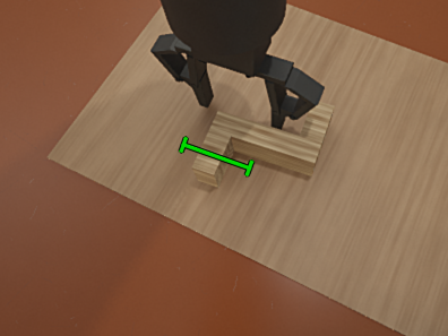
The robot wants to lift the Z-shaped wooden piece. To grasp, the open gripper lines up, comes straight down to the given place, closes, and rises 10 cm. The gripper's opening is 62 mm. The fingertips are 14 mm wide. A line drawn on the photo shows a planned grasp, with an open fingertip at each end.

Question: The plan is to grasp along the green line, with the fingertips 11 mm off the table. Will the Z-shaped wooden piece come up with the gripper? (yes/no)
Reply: yes
